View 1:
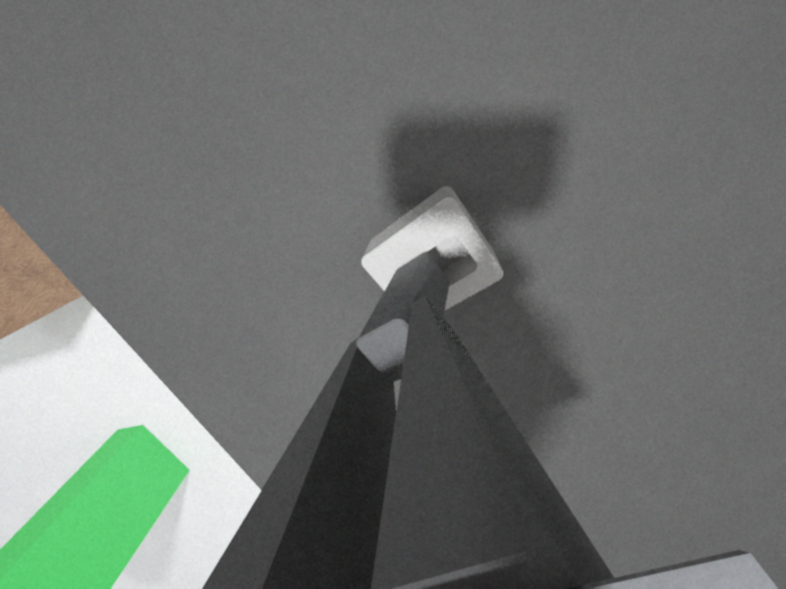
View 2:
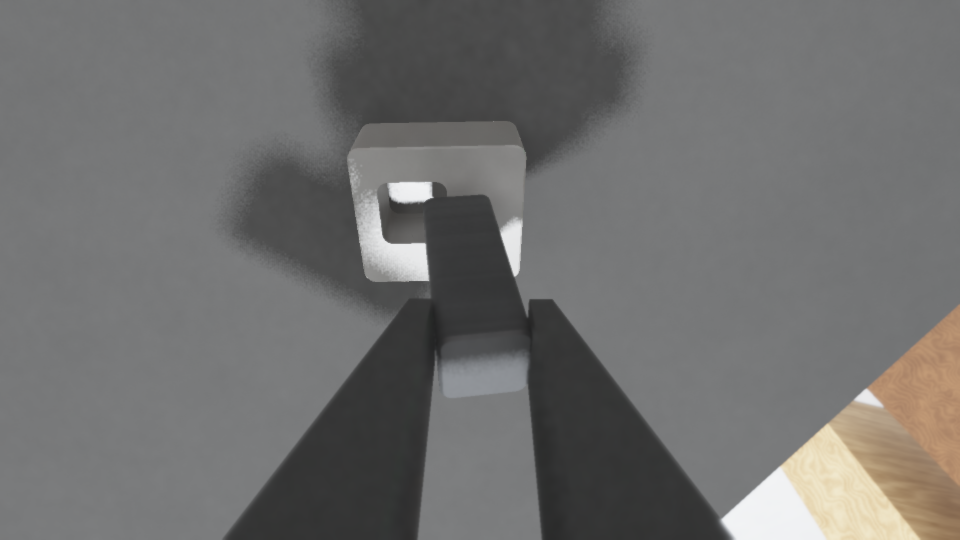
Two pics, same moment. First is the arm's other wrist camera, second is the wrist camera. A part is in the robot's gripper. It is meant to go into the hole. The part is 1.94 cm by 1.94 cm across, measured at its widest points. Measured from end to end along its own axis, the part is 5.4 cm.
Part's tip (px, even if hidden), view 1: (422, 277)
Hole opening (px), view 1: (448, 263)
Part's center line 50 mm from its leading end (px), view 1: (397, 345)
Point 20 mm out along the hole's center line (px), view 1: (450, 284)
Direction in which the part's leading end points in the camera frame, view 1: [0.23, -0.47, 0.85]
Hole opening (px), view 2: (413, 214)
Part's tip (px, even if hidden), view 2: (456, 223)
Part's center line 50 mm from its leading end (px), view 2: (482, 353)
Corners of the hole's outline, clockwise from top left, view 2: (375, 183), (446, 181), (448, 242), (383, 244)
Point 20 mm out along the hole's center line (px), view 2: (408, 249)
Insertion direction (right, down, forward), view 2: [-0.03, -0.55, 0.84]
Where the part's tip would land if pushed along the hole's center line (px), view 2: (456, 219)
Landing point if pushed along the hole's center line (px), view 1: (422, 275)
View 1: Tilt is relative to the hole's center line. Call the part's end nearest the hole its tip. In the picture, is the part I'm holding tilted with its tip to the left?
No
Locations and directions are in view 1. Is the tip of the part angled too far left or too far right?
Too far right
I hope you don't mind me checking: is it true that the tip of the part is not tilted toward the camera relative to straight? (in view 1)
Yes
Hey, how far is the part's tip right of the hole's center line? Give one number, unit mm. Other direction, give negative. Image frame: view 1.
-12
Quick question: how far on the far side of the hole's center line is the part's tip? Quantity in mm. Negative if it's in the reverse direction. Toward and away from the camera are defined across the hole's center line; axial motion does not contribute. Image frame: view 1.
5
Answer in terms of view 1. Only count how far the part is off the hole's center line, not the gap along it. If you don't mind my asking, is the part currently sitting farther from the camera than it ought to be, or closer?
farther
